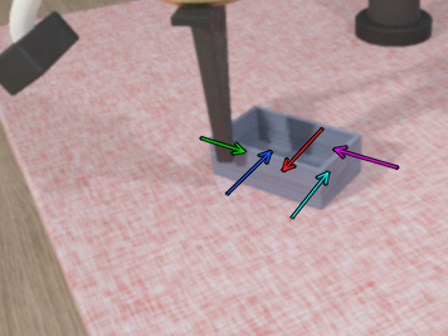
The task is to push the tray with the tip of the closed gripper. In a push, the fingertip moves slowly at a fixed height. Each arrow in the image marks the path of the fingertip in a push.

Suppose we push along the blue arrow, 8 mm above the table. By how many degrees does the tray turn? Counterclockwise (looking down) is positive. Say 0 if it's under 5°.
-37
